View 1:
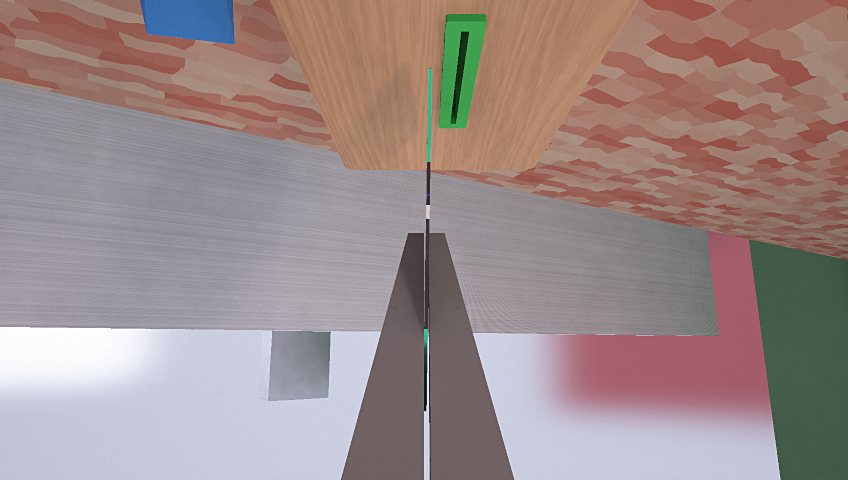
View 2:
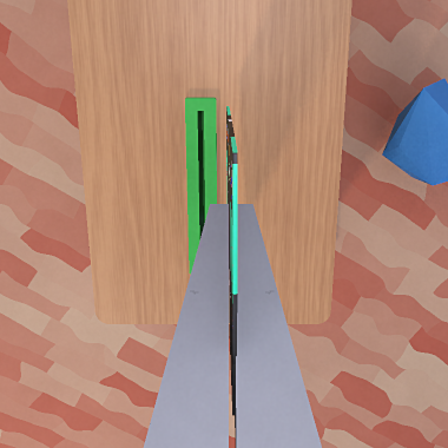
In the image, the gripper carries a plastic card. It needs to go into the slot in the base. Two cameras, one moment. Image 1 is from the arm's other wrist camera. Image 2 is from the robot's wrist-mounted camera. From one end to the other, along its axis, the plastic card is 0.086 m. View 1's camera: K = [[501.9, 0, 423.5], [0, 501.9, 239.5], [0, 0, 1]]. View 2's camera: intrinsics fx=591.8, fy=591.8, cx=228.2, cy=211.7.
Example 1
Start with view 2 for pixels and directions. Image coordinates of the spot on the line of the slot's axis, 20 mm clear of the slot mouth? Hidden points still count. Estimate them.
[199, 211]
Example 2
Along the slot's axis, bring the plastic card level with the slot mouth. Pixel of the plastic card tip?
[228, 183]
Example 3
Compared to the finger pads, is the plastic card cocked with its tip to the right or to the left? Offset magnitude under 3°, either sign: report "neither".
neither
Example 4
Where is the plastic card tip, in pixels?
[228, 188]
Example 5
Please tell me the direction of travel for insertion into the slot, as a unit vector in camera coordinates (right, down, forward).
[0.00, -0.35, 0.94]
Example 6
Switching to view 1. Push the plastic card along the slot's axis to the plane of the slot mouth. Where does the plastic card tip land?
[429, 90]
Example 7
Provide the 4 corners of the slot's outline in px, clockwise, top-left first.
[461, 32], [469, 32], [456, 123], [450, 123]
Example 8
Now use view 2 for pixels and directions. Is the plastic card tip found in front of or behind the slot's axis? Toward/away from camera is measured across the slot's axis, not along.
in front
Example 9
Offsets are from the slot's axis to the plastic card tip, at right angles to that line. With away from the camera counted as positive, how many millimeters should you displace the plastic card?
3.5 mm
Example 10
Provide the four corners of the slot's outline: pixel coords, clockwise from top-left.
[197, 111], [203, 111], [206, 263], [200, 263]
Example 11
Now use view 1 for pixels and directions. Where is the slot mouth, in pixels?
[458, 85]
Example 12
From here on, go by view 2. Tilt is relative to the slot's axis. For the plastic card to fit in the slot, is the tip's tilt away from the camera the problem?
Yes
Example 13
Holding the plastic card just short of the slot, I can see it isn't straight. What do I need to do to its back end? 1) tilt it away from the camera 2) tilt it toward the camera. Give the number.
1
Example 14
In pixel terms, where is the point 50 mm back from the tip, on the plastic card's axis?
[231, 235]
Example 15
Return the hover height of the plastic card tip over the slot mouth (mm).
6.0 mm
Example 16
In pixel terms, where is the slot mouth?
[201, 191]
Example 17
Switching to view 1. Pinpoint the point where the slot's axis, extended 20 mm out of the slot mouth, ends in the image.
[459, 146]
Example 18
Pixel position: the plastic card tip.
[429, 107]
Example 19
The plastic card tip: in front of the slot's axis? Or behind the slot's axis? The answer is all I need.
behind
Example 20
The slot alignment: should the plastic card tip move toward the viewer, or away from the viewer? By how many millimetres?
toward, 2.4 mm
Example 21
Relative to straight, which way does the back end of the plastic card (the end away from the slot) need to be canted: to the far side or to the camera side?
Camera side
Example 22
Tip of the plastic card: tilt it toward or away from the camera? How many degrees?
Away, 5°
